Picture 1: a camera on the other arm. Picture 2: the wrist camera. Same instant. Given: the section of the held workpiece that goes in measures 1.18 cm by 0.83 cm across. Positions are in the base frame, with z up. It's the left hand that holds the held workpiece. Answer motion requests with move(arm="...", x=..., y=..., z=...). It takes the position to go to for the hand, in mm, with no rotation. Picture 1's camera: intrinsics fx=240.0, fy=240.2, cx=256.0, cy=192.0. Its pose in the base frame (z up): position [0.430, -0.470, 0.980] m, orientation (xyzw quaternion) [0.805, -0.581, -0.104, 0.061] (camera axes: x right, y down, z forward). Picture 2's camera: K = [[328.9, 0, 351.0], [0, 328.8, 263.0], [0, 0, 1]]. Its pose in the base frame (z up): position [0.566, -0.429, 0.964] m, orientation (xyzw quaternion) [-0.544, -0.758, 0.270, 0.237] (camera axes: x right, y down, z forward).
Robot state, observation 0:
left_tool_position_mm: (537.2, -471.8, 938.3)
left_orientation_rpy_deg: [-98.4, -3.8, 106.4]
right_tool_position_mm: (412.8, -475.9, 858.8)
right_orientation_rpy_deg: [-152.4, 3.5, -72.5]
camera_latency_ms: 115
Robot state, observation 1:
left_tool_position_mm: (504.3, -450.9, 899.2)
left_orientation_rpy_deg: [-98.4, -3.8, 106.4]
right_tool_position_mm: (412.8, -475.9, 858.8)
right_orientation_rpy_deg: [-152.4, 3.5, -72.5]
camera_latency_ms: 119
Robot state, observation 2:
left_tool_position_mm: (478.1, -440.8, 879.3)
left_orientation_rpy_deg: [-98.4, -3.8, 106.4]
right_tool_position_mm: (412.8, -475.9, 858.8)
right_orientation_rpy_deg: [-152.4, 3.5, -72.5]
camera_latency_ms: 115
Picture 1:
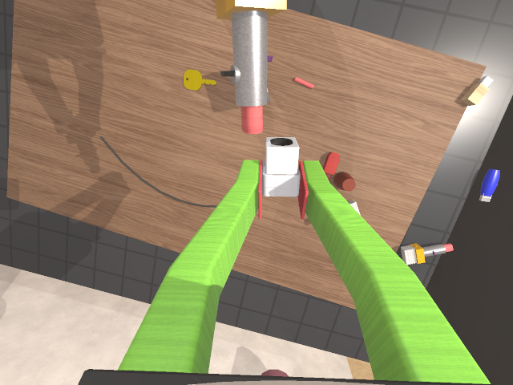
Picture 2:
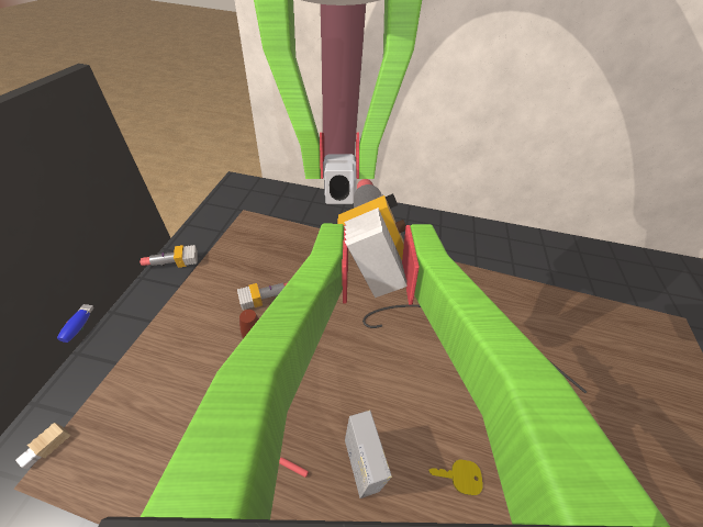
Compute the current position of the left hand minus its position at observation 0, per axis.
(-59.1, 31.0, -59.0)
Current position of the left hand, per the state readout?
(478.1, -440.8, 879.3)
